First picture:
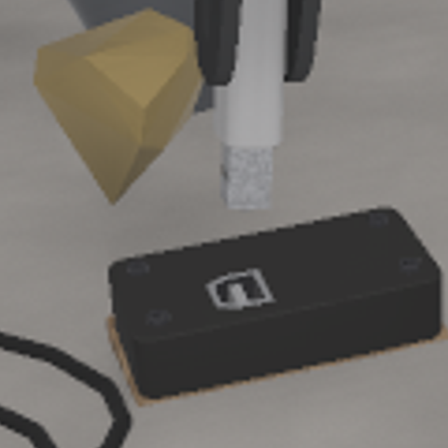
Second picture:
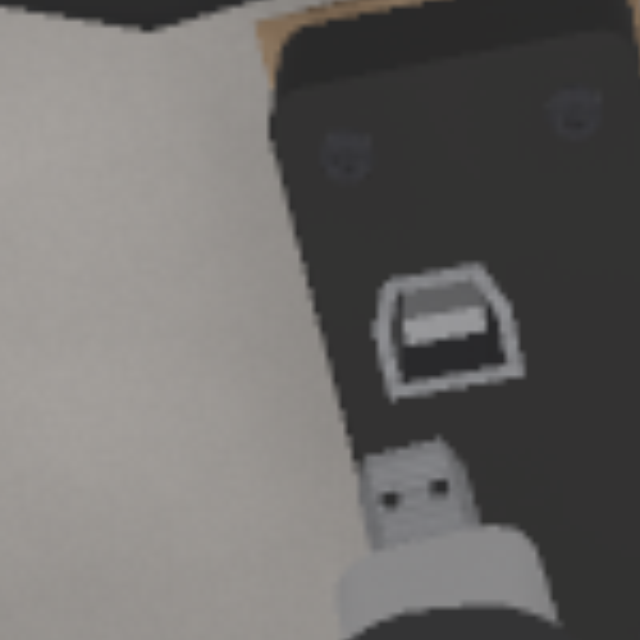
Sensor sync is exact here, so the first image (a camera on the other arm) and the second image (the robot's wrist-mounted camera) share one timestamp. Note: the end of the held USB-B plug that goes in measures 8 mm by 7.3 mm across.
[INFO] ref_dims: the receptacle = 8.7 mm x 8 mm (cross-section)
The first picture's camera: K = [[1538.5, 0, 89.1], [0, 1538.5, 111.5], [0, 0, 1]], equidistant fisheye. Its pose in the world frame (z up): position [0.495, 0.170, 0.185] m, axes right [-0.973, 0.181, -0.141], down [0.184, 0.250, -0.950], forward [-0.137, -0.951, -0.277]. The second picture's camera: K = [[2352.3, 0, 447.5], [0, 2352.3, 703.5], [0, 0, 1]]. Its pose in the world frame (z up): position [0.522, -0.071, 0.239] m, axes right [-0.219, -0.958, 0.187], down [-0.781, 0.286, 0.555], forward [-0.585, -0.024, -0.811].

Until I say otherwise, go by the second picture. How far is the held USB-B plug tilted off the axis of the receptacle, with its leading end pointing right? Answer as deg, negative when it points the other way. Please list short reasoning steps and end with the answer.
Leading end at (411, 484)
10 mm back along its center line: (433, 571)
If it were straight, that would be at (410, 560)
The difference has a component of 23.4 px right
At about 14.4 px/mm, that's 23.4 / 14.4 = 1.6 mm
Its rear end leans asin(1.6 / 10) = 9° that way, so its leading end points left
Final answer: -9
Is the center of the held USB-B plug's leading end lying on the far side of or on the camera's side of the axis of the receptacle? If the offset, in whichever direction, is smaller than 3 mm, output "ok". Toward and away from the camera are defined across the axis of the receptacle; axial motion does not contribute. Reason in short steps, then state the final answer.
The second picture: leading end at (411, 484), receptacle at (444, 330)
The first picture: leading end at (244, 202), receptacle at (238, 290)
Let g be the gap along the axis, d the offset away from the second picture's camera, and s the offset to the right in the second picture
s ≈ -2.5 mm
In the second picture it looks 11.1 mm out along the axis: 0.46 g + 0.89 d + 0.01 s = 11.1
In the first picture it looks 15.3 mm out along the axis: 0.83 g + 0.01 d + 0.56 s = 15.3
Solving: g = 20.1 mm, d = 2.1 mm
Final answer: ok
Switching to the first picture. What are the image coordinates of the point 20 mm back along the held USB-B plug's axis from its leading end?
(248, 93)
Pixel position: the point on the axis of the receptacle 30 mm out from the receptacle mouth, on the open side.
(227, 147)
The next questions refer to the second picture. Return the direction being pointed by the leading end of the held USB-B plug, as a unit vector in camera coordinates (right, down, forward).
[-0.17, -0.67, 0.72]
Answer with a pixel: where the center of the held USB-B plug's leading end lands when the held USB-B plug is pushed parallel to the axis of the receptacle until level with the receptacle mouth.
(413, 353)
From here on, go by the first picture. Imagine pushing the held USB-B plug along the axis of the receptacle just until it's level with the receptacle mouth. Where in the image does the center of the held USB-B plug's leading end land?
(250, 296)
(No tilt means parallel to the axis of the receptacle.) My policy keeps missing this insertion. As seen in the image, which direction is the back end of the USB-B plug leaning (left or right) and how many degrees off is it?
Right, 6 degrees
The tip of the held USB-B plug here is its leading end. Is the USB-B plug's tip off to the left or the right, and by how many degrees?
The left, 6°
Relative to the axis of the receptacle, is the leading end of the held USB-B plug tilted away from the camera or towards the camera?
Towards
